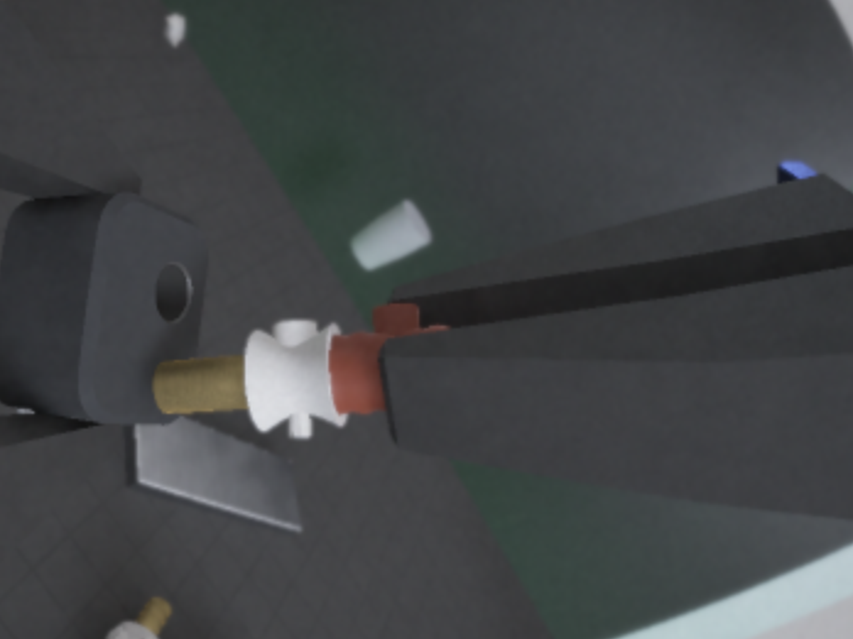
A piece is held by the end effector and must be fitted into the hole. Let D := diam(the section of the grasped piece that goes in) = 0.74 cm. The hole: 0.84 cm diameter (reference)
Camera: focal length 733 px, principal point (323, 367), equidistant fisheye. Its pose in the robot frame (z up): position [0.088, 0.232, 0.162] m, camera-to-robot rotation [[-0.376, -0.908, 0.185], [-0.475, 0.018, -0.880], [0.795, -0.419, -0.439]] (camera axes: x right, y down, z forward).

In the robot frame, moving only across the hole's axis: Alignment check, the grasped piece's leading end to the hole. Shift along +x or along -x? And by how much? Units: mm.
+x, 12 mm
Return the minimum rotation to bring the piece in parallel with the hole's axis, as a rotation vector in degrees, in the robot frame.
[-10, -9, -6]
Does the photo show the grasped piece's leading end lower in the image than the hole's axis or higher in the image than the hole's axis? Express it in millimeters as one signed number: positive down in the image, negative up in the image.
14
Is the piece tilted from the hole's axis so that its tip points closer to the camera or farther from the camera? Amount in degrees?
Closer, 12 deg
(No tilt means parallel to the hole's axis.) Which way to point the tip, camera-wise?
Away from the camera.
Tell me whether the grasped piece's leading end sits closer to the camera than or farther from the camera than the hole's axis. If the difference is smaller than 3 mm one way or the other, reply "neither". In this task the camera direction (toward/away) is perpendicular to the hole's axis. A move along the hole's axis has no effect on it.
Closer
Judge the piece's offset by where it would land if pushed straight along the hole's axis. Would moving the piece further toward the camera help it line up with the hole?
No
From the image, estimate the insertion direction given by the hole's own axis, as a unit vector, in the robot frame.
[0.49, 0.07, -0.87]
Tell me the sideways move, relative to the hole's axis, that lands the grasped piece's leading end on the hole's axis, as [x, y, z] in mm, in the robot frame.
[12.0, -4.6, 6.4]
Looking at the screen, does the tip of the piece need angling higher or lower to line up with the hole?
Higher
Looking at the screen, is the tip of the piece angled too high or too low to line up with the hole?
Too low
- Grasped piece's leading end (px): (164, 387)
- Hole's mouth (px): (174, 292)
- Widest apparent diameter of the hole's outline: 57 px
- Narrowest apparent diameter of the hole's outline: 33 px
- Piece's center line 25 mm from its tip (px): (337, 374)
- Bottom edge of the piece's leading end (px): (165, 413)
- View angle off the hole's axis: 54 deg
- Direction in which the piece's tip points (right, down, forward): [-0.97, 0.08, 0.22]
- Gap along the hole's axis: 3 mm
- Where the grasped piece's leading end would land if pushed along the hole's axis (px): (149, 385)
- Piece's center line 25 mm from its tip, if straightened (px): (325, 406)
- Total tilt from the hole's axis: 15 deg
